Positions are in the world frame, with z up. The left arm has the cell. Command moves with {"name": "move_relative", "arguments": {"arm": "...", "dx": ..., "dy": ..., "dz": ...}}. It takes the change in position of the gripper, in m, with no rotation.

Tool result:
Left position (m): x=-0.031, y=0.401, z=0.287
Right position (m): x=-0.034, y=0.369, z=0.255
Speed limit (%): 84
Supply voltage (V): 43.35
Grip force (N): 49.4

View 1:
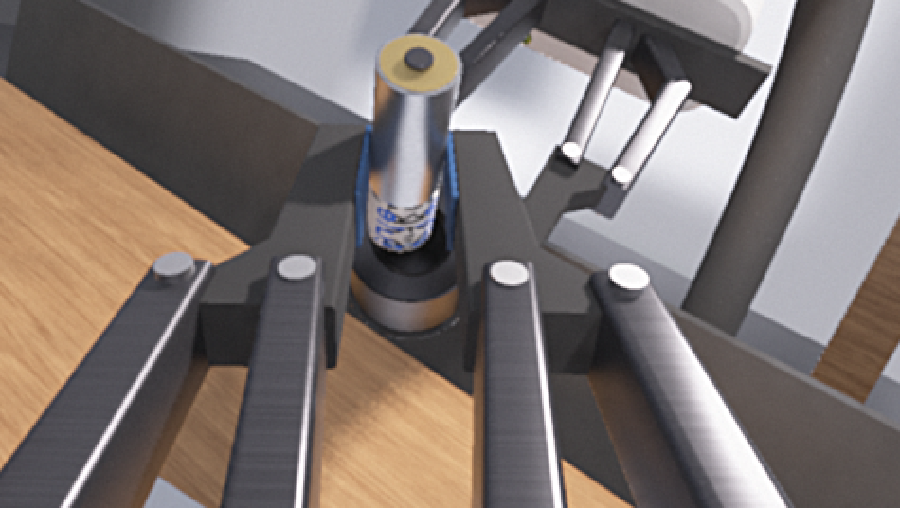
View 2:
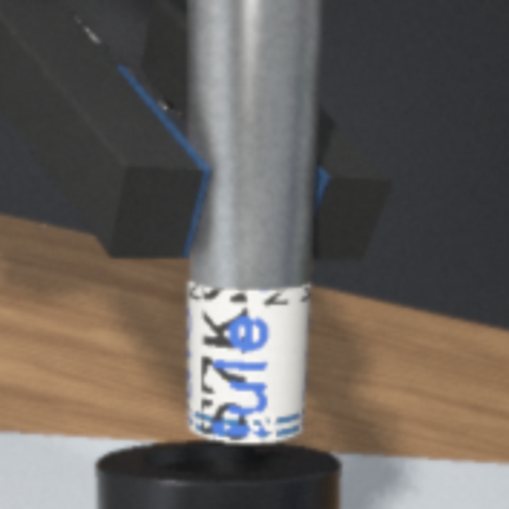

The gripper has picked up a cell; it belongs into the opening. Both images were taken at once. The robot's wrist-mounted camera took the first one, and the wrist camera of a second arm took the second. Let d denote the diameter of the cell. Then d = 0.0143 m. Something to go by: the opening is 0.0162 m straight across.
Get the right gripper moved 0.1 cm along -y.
{"name": "move_relative", "arguments": {"arm": "right", "dx": 0.000, "dy": -0.001, "dz": 0.000}}
